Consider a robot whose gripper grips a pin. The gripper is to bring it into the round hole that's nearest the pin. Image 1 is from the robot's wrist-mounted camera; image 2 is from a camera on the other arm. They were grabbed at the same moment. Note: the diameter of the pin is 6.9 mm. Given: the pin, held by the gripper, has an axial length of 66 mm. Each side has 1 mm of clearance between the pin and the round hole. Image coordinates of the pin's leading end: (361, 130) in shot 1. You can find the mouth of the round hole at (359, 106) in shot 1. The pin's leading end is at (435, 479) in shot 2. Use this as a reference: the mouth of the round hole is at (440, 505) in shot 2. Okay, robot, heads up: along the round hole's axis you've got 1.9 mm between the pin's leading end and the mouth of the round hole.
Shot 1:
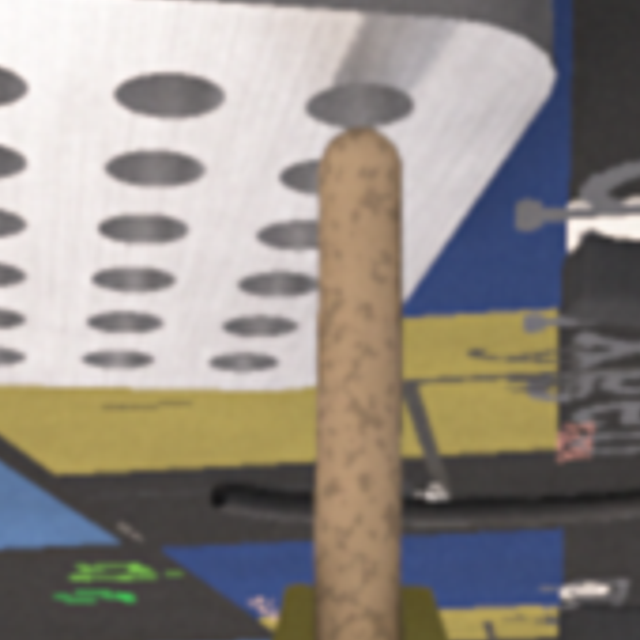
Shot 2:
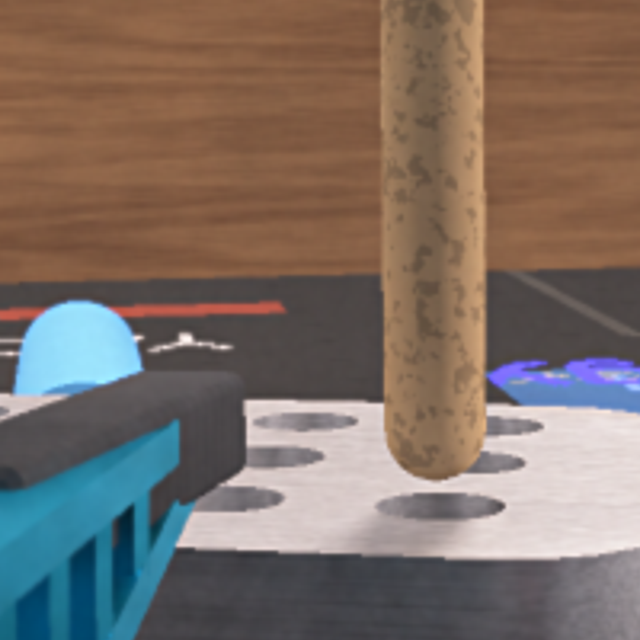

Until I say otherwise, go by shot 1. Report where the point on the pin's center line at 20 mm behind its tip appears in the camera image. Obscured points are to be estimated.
(359, 373)

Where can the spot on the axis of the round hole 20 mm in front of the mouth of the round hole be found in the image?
(367, 349)

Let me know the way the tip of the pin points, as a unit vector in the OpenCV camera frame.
[0.01, -1.00, 0.09]

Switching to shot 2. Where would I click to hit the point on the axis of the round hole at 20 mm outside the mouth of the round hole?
(438, 214)

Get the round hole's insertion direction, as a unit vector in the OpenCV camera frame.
[0.02, 1.00, 0.10]

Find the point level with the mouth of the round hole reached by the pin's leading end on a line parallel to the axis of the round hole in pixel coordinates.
(435, 506)

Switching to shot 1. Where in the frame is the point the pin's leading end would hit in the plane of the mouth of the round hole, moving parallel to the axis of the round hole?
(360, 108)

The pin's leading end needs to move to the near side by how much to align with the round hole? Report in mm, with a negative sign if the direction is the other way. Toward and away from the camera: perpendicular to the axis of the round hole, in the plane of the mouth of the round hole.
0.3

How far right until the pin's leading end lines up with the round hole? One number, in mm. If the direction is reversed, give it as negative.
-0.1

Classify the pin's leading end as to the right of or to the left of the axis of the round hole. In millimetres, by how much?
0.1 mm right
